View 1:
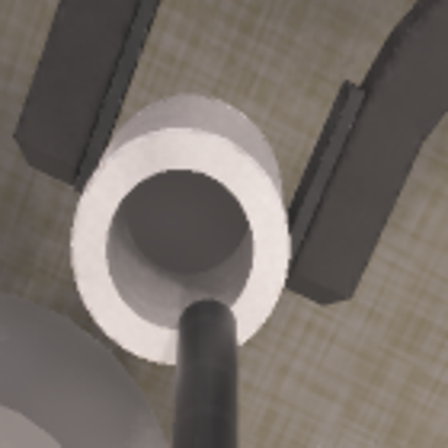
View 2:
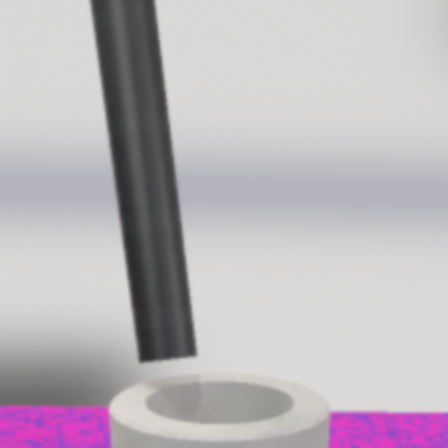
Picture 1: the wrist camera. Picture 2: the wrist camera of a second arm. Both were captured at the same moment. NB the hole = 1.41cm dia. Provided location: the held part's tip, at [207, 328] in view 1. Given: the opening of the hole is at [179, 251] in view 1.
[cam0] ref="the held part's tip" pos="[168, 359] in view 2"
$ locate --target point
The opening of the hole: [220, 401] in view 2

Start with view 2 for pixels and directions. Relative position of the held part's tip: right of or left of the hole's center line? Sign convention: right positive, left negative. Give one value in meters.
-0.0048
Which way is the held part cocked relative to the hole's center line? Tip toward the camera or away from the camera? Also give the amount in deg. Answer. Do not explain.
Toward, 14°
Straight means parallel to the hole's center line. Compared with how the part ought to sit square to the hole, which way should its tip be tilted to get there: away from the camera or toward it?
Away from the camera
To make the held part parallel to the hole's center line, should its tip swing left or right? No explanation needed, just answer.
Left
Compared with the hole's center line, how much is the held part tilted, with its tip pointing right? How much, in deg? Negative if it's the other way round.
+6
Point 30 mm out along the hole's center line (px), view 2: [217, 21]
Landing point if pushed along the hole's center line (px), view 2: [169, 387]
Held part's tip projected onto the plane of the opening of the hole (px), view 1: [207, 323]
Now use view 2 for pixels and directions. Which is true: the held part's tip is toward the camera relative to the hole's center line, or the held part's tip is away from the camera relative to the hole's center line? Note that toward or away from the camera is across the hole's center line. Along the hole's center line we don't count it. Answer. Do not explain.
Away
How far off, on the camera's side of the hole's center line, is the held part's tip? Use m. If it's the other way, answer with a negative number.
-0.0050
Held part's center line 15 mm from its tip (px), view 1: [206, 409]
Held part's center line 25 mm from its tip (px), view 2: [130, 66]
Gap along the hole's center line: 0.0026 m
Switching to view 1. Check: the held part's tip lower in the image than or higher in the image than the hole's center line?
Lower
